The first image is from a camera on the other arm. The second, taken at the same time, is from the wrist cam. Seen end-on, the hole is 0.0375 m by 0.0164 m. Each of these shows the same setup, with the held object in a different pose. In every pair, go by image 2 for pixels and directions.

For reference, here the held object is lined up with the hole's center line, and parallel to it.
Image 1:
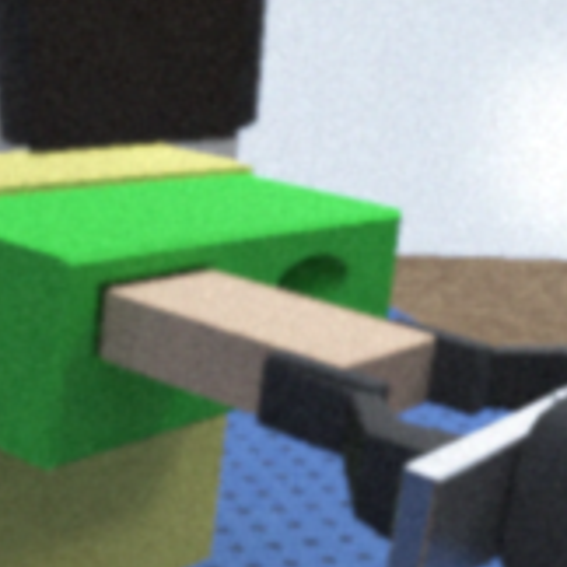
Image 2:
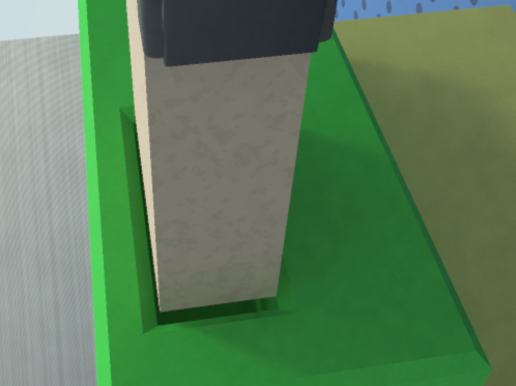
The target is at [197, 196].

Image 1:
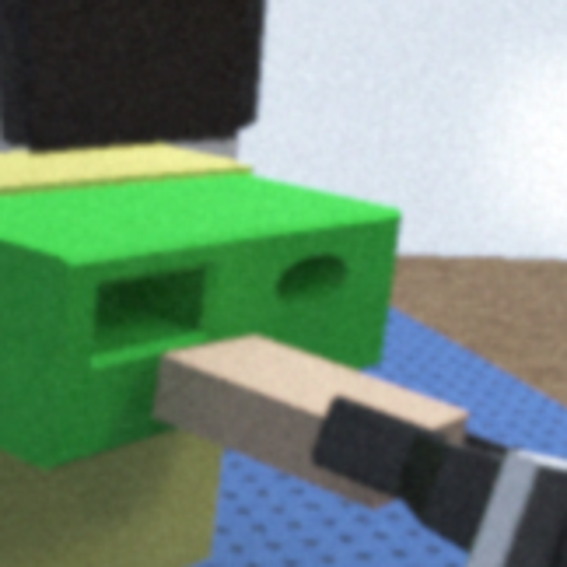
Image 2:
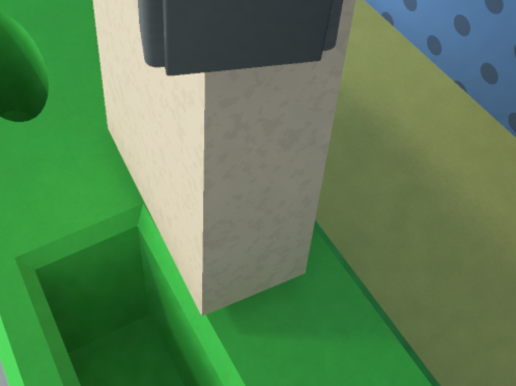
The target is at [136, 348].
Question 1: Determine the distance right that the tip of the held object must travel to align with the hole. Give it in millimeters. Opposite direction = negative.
-10.2
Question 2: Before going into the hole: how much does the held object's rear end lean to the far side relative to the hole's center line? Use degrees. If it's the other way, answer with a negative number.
2

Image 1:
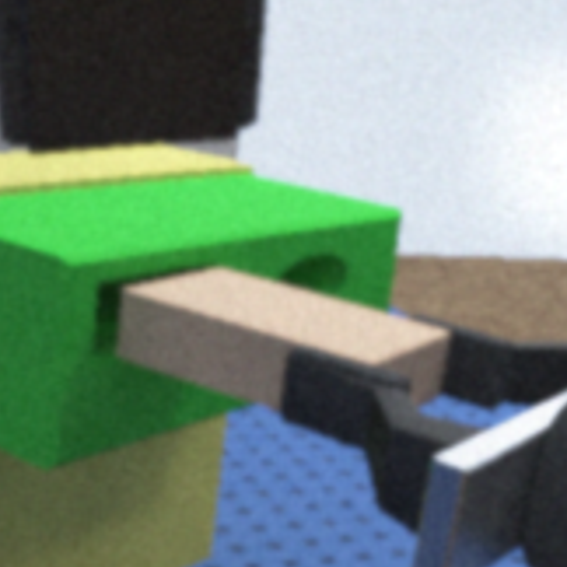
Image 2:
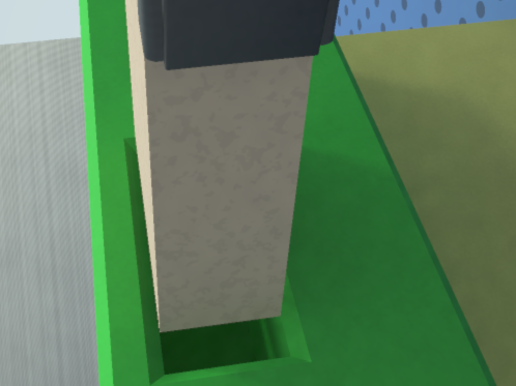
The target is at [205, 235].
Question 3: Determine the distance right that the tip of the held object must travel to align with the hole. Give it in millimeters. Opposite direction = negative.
1.0
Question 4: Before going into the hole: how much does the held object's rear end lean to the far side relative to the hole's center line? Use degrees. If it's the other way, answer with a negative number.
4

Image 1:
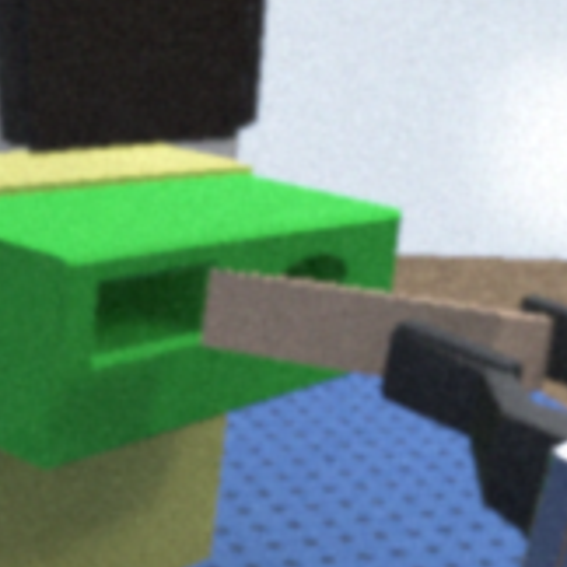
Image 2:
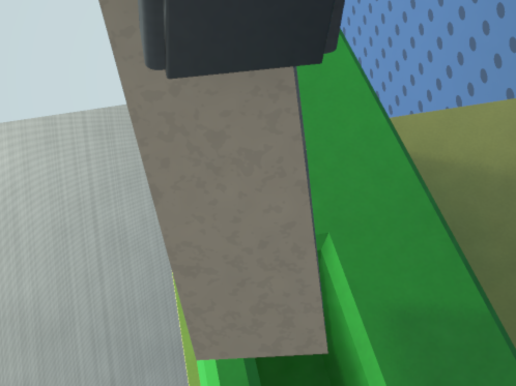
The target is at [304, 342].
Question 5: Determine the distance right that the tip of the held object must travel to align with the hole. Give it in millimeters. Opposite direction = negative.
6.7
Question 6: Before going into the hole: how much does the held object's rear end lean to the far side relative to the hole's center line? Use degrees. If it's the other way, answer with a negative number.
6

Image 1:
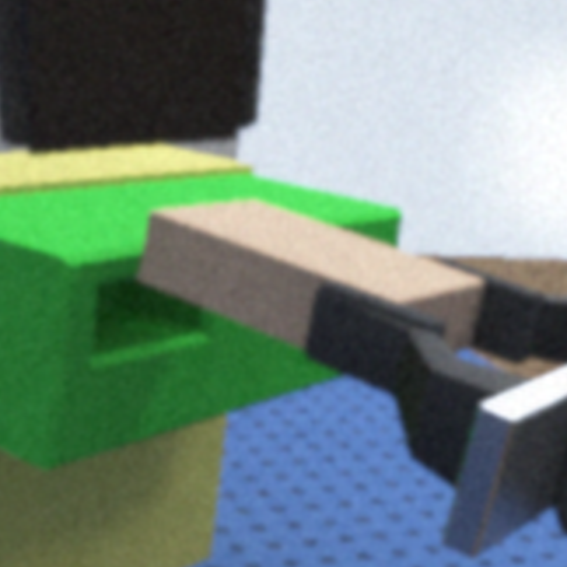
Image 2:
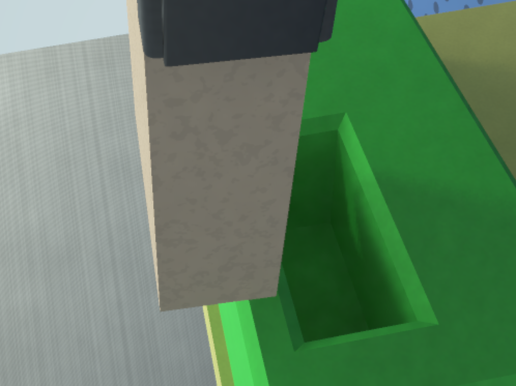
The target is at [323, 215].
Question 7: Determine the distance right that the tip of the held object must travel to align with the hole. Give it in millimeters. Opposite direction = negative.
19.2
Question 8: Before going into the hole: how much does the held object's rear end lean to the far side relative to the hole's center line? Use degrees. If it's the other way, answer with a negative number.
1
